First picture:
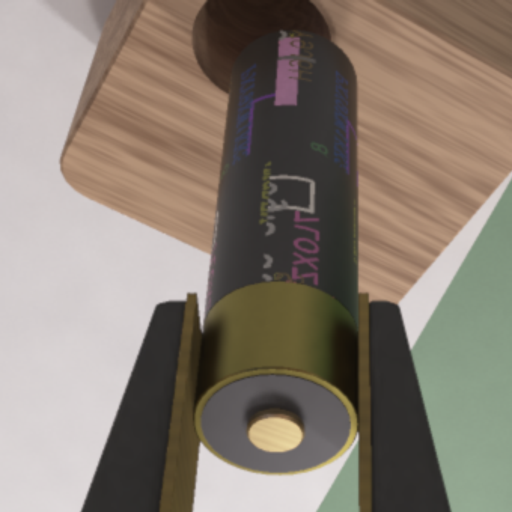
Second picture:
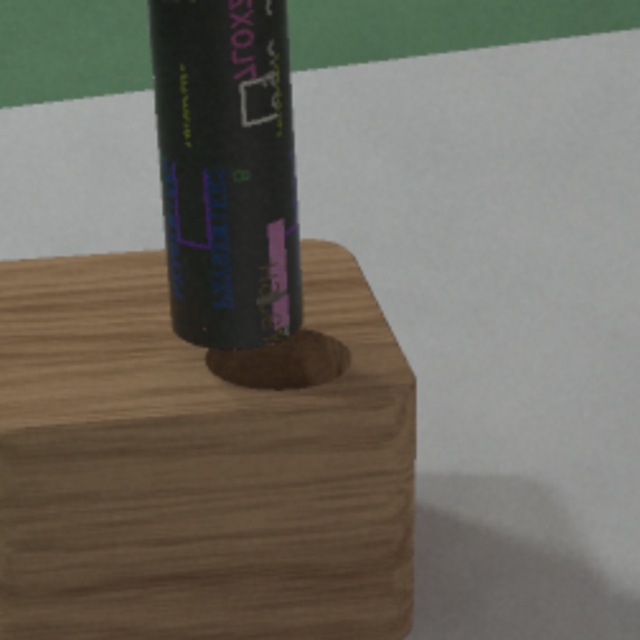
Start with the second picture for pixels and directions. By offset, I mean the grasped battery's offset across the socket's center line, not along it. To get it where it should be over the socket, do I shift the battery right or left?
right
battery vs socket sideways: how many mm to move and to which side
5.6 mm, right
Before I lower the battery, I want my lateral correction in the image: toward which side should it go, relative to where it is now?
The right.
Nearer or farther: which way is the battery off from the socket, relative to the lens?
Nearer
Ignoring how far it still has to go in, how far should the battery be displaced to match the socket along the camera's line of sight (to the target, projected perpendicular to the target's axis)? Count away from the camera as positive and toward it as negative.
+1.3 mm
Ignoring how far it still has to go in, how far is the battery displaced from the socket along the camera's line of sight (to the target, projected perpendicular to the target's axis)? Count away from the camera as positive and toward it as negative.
-1.3 mm
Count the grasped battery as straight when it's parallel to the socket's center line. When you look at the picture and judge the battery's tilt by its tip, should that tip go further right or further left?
The tip should go further left.
